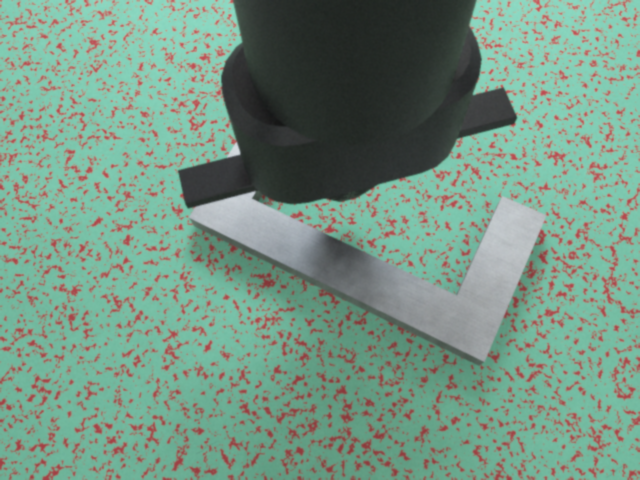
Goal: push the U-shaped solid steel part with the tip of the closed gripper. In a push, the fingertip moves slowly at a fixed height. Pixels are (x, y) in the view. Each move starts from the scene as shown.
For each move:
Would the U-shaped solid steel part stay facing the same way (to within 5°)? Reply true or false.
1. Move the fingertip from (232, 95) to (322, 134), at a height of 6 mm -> false
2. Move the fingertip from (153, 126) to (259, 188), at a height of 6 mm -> true
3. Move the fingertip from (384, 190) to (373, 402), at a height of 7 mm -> false
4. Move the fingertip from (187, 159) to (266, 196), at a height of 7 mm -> true
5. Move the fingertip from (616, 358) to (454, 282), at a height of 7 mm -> true
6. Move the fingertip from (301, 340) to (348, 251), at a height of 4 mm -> true
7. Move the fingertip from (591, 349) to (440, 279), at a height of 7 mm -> true
